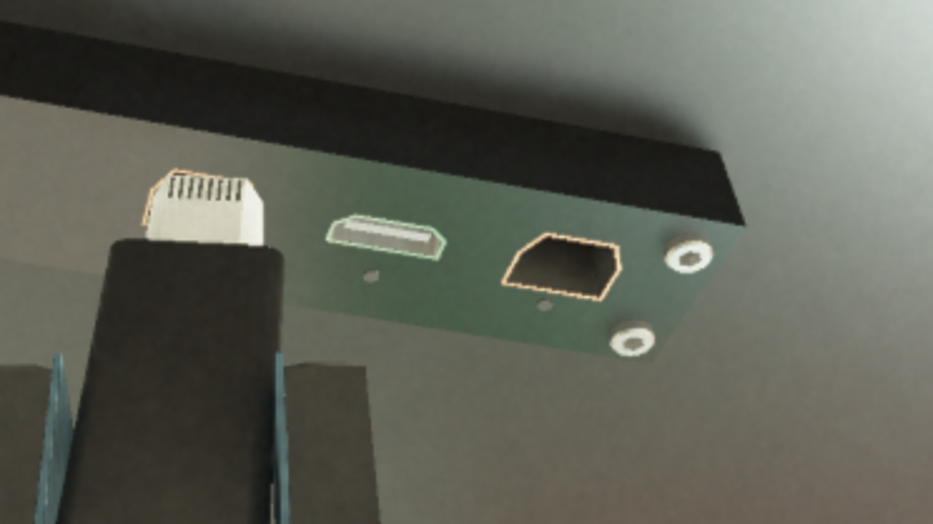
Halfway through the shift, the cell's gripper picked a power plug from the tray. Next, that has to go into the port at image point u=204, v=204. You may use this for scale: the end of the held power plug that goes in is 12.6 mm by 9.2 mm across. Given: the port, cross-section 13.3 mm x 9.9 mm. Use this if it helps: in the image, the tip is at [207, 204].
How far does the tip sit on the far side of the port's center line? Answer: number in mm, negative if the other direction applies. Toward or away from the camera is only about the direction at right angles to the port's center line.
-10.3

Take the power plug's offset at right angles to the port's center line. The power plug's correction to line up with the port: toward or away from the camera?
Away

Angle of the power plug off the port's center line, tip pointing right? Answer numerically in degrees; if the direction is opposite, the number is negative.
3

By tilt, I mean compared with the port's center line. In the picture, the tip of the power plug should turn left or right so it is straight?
left

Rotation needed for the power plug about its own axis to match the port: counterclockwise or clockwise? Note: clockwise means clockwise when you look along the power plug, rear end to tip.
Clockwise

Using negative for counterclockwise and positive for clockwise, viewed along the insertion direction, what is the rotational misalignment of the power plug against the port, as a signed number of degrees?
-13°
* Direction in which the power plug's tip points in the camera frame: [0.09, -0.65, 0.76]
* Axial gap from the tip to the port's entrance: 9.8 mm
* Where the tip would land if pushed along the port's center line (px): [210, 145]
